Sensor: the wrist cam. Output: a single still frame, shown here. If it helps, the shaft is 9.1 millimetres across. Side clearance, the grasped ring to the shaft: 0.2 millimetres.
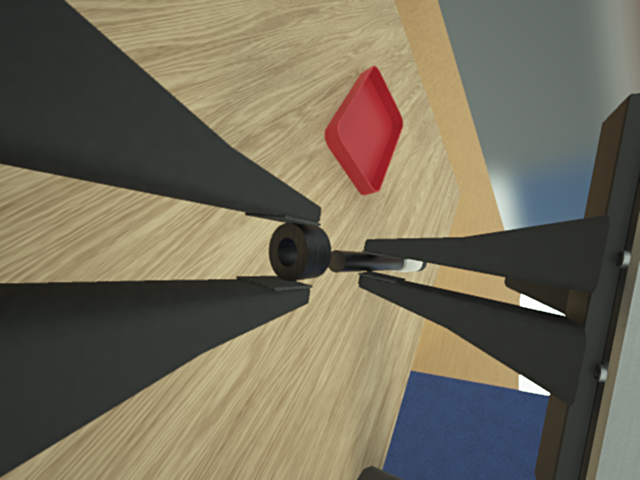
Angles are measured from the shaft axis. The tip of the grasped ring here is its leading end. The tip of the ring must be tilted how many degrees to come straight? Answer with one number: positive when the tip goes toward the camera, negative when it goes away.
-4°
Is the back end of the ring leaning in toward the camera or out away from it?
away
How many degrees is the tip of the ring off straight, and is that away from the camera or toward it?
4°, toward the camera
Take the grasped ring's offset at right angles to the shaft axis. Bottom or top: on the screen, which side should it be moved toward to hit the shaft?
bottom
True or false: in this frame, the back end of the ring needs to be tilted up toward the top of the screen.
True
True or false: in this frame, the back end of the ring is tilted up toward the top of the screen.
False
